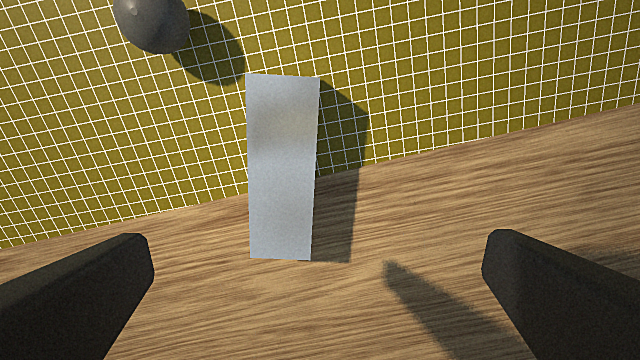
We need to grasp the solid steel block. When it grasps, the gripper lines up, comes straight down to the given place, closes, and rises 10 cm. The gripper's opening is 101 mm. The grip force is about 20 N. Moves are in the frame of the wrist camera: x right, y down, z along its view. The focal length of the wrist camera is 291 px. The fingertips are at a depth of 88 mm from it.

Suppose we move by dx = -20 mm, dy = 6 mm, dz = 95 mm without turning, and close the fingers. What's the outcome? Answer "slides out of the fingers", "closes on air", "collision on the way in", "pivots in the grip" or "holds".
pivots in the grip
